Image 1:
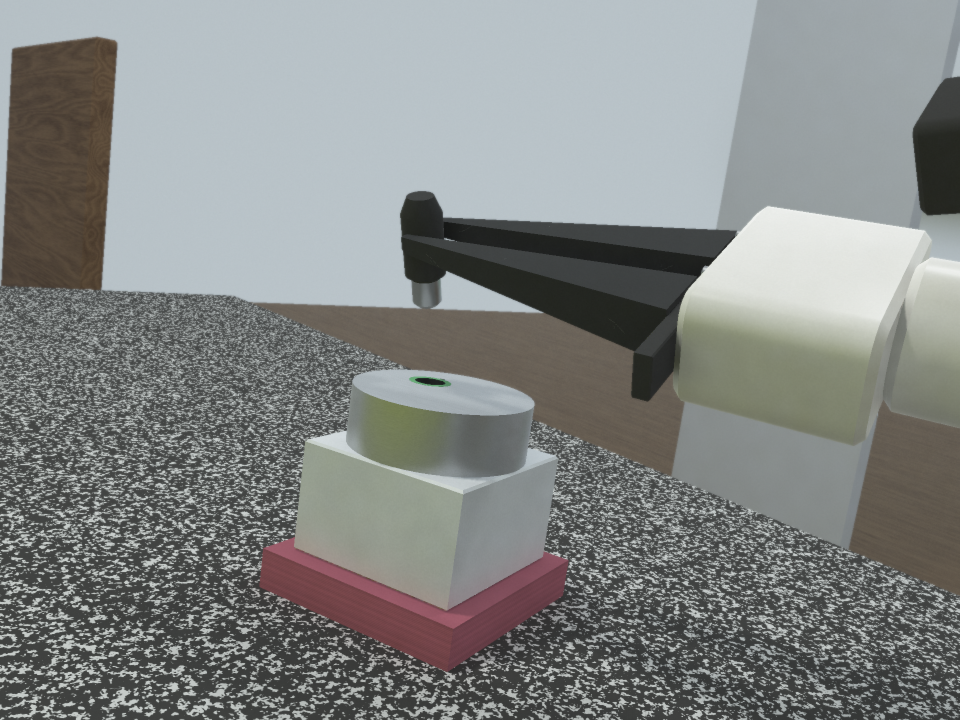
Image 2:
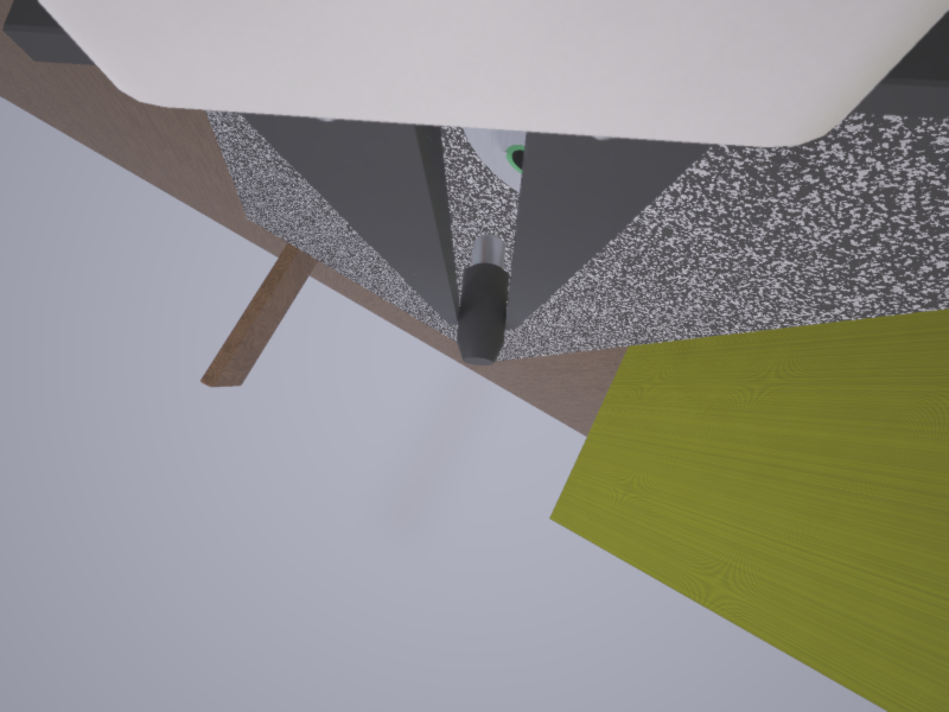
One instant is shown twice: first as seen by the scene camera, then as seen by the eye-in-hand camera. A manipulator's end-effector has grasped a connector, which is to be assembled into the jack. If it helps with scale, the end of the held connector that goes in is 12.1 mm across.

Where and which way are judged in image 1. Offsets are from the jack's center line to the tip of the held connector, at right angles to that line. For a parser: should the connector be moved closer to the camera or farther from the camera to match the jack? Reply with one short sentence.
It should be moved closer to the camera.

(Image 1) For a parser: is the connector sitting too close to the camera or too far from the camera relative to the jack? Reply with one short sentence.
It is too far from the camera.

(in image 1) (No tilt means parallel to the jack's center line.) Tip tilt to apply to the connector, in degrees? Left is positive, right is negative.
+10°

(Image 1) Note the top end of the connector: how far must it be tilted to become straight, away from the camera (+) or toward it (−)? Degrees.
20°

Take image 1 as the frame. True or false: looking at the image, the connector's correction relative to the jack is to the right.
True
